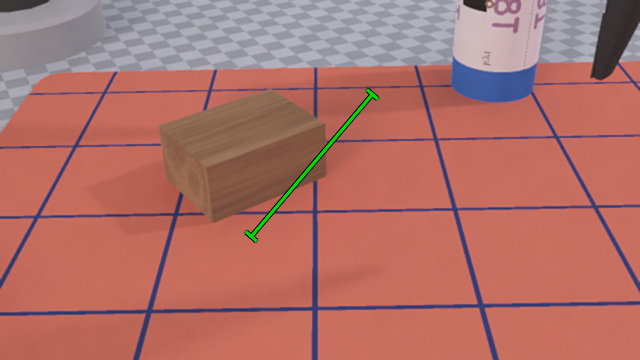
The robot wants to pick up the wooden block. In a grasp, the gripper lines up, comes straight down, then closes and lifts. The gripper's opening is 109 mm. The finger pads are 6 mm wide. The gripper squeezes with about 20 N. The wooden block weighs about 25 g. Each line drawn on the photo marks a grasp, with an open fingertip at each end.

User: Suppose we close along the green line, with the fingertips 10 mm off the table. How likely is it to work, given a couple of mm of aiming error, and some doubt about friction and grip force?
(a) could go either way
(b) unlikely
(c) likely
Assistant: b
